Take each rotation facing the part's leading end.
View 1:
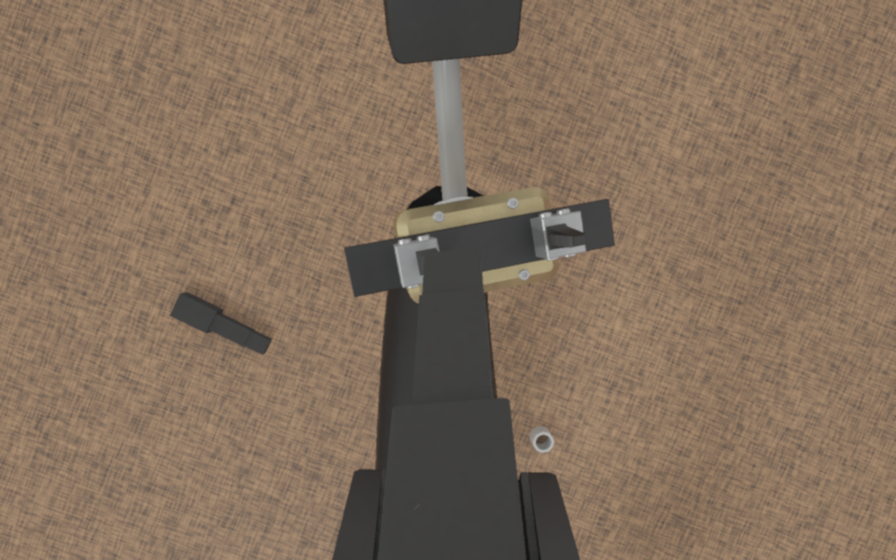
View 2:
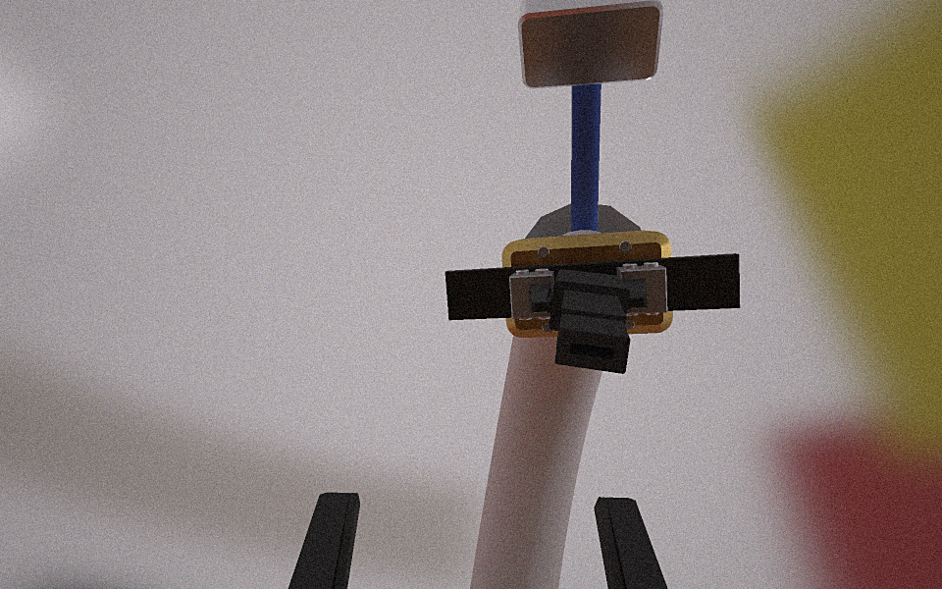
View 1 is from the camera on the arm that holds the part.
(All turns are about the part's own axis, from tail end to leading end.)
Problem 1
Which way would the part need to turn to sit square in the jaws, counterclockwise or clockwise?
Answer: Counterclockwise
